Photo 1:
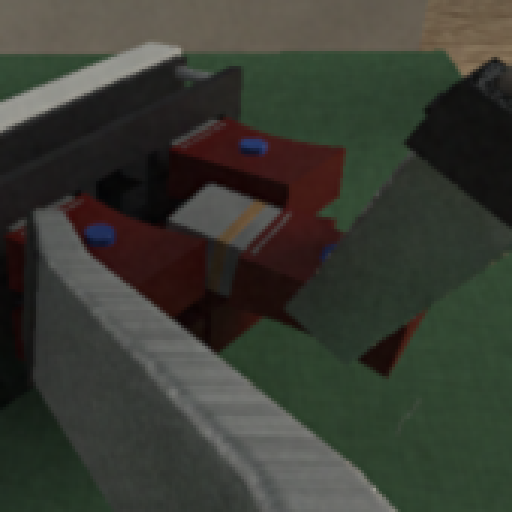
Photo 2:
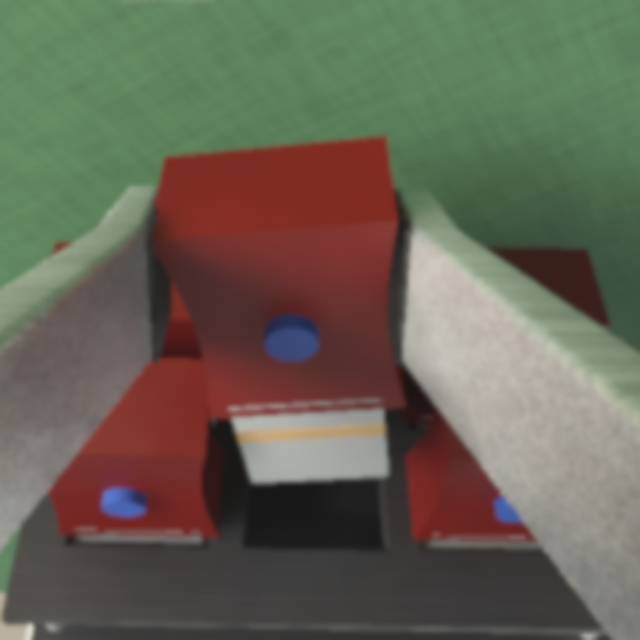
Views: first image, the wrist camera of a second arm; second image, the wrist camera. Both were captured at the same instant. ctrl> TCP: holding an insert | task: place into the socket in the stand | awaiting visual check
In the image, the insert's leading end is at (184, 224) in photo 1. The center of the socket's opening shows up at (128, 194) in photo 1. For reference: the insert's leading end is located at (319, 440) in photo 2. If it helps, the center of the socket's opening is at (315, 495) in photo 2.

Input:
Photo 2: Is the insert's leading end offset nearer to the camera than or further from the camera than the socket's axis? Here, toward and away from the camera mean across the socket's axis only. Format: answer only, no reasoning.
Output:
Further
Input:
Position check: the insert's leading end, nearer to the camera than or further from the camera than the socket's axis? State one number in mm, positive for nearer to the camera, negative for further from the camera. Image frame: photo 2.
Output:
-3.6
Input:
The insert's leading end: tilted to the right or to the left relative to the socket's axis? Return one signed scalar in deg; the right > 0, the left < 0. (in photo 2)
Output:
9
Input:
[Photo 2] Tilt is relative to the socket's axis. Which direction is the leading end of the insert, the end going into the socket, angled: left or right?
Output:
right
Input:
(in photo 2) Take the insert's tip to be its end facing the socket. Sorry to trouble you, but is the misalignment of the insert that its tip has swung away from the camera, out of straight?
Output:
No
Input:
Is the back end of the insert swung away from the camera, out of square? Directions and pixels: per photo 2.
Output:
Yes
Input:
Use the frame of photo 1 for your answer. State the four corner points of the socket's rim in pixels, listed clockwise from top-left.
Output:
(98, 182), (157, 151), (156, 205), (99, 239)
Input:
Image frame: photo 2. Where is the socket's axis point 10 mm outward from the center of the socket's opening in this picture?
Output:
(317, 480)
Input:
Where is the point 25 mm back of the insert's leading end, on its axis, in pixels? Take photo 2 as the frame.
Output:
(306, 373)
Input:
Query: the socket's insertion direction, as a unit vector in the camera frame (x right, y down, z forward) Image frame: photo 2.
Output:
[0.00, 0.64, 0.77]
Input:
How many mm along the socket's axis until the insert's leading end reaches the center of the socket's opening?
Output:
23.9 mm
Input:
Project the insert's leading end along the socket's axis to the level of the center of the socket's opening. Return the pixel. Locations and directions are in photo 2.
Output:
(314, 480)
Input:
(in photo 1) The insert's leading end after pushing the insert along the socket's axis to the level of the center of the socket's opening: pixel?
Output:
(128, 203)
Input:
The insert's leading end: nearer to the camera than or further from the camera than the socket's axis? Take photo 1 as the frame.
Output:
Further
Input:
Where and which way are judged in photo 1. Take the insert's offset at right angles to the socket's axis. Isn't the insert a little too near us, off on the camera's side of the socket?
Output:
No
